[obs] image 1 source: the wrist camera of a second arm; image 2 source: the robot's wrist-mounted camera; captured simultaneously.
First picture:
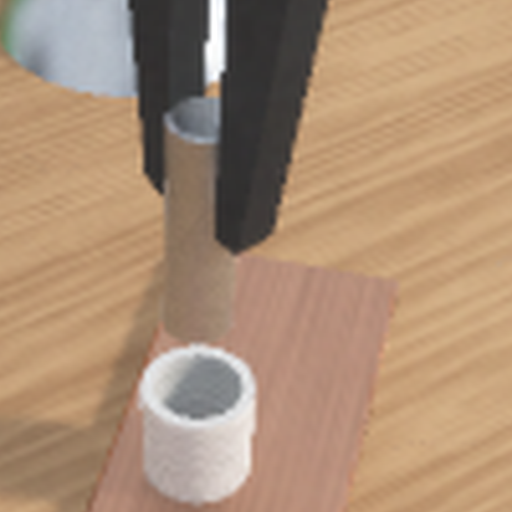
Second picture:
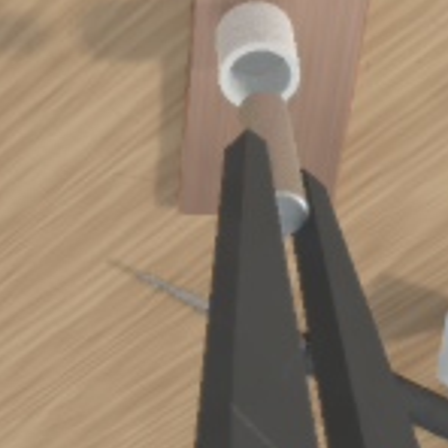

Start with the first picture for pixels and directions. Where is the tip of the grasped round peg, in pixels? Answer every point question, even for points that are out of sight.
(197, 322)
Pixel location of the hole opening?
(198, 386)
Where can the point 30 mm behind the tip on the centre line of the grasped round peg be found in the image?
(205, 132)
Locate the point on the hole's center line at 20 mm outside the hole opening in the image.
(200, 278)
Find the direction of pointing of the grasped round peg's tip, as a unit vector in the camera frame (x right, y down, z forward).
[-0.01, 0.70, 0.71]
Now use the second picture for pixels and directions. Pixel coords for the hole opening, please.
(259, 77)
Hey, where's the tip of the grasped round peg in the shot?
(262, 110)
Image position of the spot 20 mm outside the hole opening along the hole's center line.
(267, 137)
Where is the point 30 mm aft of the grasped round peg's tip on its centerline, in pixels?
(278, 208)
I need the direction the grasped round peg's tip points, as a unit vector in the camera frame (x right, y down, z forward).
[0.00, -0.56, 0.83]
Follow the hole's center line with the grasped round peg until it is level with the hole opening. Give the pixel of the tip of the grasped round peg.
(257, 76)
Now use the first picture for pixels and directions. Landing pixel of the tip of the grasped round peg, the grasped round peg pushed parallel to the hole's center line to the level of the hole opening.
(195, 384)
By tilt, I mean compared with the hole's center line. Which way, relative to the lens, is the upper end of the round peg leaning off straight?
Away from the lens
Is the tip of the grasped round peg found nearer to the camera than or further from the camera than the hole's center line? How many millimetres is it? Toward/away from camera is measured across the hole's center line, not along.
0 mm
